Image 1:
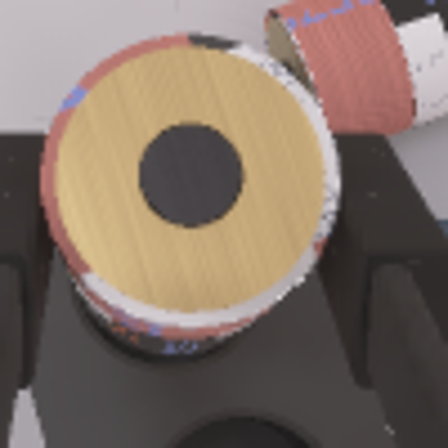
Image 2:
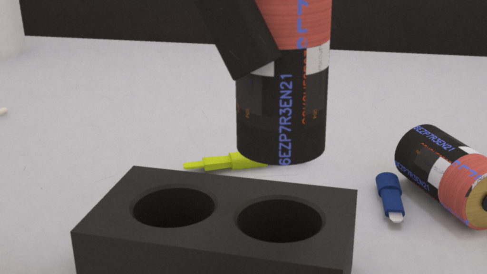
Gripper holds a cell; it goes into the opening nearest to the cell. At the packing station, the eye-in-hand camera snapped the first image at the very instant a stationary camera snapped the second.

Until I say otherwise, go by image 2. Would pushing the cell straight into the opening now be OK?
Yes. It's lined up and straight, so push it straight in.
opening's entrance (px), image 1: [168, 270]
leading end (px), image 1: [173, 248]
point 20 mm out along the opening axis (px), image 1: [171, 257]
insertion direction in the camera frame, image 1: [0.00, 0.25, 0.97]
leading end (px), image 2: [280, 146]
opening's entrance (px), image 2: [279, 217]
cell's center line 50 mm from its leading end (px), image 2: [282, 13]
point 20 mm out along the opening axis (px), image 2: [280, 171]
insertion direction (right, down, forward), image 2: [0.01, 0.92, 0.40]
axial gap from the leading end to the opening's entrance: 31 mm
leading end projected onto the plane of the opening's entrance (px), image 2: [279, 217]
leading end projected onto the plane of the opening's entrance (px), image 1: [168, 270]

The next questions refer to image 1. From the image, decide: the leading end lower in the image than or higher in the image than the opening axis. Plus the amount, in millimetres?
0 mm
